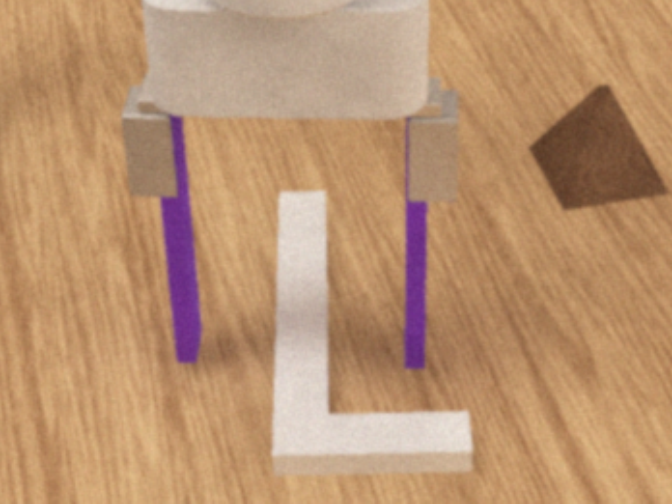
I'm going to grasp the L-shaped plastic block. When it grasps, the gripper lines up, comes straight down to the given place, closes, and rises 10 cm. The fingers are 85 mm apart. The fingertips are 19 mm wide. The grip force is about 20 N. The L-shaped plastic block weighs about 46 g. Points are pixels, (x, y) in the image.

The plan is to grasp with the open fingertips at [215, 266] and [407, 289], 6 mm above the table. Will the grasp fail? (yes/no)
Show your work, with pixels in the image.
Way in: clear.
The fingers overlap it by 5 mm from their tips.
Width at the pads: 23 mm
Once gripped, the pads press on it head-on.
Weight: about 46 g
Center of mass: [324, 348], 47 mm horizontally from the middle of where it's gripped
The pads can hold that.
Answer: no
